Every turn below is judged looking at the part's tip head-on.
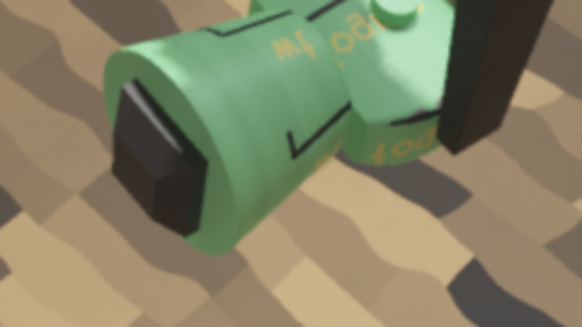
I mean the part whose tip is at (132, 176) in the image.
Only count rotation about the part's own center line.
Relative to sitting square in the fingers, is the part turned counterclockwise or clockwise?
Clockwise
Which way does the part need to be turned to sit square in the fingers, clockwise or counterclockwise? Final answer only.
Counterclockwise
